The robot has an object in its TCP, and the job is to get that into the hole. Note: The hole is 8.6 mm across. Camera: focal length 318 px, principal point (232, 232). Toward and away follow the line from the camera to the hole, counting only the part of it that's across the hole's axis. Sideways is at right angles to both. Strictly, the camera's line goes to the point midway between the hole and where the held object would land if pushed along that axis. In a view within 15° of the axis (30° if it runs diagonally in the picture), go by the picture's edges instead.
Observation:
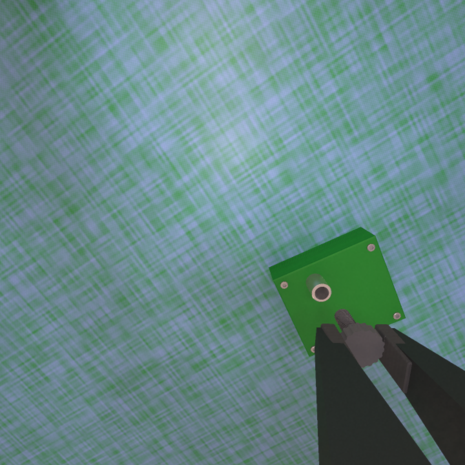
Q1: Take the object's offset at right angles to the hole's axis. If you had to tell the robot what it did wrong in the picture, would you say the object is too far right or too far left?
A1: I'd say it's too far right.
